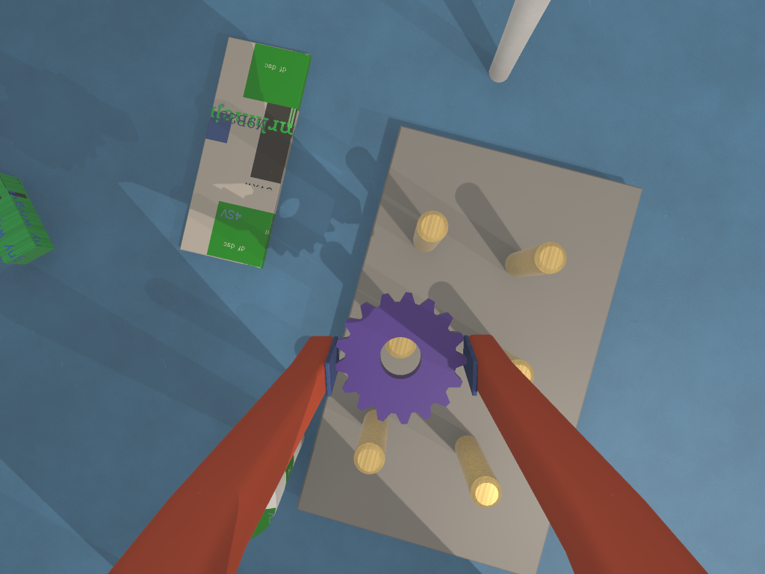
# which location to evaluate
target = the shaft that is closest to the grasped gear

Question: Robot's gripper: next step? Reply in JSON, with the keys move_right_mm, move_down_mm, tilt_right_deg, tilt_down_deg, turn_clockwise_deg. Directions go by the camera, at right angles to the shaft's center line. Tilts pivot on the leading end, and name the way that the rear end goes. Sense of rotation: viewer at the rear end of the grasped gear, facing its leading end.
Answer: {"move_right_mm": 0.2, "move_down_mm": -0.3, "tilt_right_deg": 0, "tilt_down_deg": 0, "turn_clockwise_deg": 0}
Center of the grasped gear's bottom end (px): (400, 355)
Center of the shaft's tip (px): (400, 343)
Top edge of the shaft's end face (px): (400, 331)
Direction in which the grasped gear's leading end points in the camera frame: [0.04, 0.00, 1.00]
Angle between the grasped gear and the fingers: 16°

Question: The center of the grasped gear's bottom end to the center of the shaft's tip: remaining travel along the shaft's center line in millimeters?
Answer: Unclear when looking along the axis: probably 24 to 45 mm. A look from the side would settle it.
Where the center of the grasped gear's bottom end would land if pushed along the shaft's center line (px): (400, 343)
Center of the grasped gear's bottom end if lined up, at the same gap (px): (401, 354)
